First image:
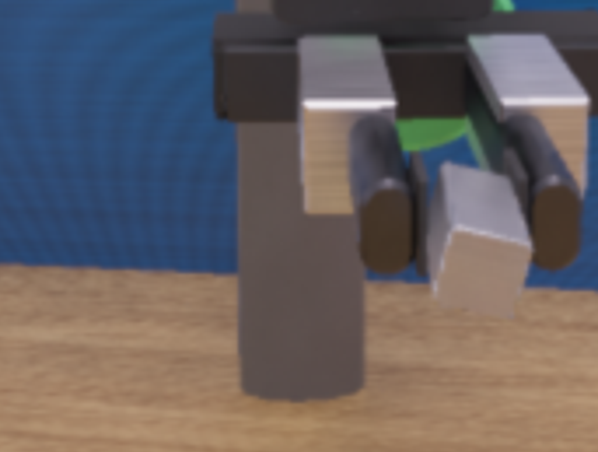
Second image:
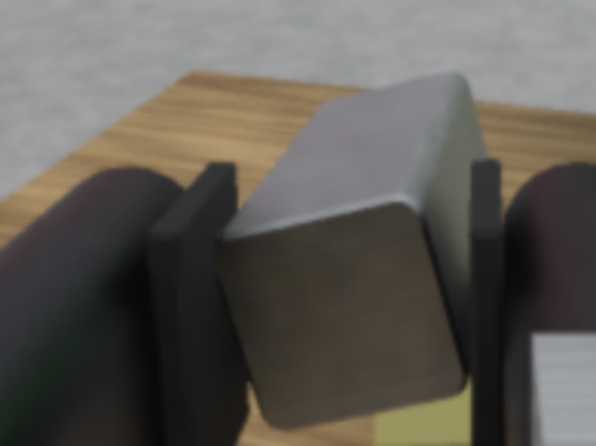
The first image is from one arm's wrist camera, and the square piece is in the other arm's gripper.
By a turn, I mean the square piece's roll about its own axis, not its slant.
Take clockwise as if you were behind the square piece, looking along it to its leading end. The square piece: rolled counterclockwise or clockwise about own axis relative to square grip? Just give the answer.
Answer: Counterclockwise
